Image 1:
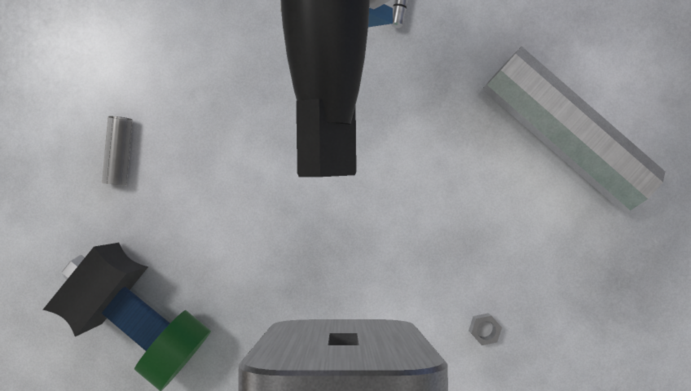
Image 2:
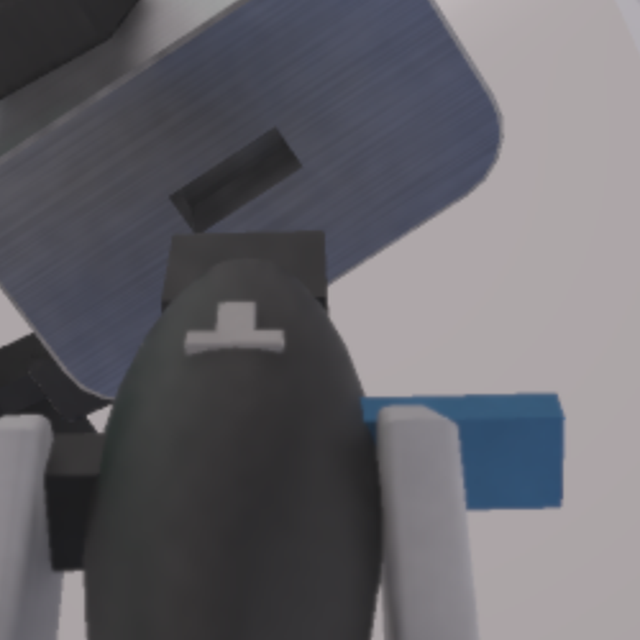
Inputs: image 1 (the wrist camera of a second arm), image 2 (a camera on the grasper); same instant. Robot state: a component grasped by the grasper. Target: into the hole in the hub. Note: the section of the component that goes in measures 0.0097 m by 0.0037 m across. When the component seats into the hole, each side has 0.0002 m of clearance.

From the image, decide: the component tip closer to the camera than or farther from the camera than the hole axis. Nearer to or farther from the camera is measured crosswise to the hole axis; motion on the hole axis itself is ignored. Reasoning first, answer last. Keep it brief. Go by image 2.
Image 2: tip at [249, 257], hole at [235, 181]
Image 1: tip at [328, 176], hole at [343, 339]
Let g be the gap along the axis, d the offset away from image 2's camera, and s the offset to the right in image 2
s ≈ -0.5 mm
In image 2 it looks 4.9 mm out along the axis: 0.3 g + 0.95 d + 0.01 s = 4.9
In image 1 it looks 22.2 mm out along the axis: 0.99 g - 0.05 d + 0.15 s = 22.2
Solving: g = 22.4 mm, d = -1.9 mm
Answer: Closer
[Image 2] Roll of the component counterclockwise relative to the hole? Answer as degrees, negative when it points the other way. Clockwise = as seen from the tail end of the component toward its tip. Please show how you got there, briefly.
Across its tip, its midline runs from [178, 259] to [321, 255]
Matched to the hole, that would run from [189, 292] to [310, 221]
So it's rolled about 31° clockwise
Answer: -31
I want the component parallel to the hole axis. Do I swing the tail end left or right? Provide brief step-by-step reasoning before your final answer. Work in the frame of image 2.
Tip at [249, 257]
30 mm back along its center line: [235, 510]
If it were straight, that would be at [309, 472]
The difference has a component of 81.5 px left
At about 21.27 px/mm, that's 81.5 / 21.27 = 3.8 mm
Its tail end leans asin(3.8 / 30) = 7° that way, so its tip points right
Answer: Right
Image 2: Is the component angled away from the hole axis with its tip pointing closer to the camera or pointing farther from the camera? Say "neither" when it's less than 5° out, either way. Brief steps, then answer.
If it were straight, the component would be seen about 20° from end-on
It's seen about 23° from end-on
Its tail end leans 23 - 20 = 3° farther from the camera, so its tip points closer to the camera
Answer: neither
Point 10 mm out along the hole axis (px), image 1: [343, 265]
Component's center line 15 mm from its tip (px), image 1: [326, 68]
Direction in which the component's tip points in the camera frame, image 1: [0.01, 1.00, 0.05]
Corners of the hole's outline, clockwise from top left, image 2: [168, 196], [275, 126], [303, 166], [196, 236]
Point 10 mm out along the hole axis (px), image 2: [247, 222]
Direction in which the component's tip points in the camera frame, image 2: [0.00, -0.33, 0.94]
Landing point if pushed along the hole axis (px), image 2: [222, 160]
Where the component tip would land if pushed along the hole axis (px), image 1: [328, 338]
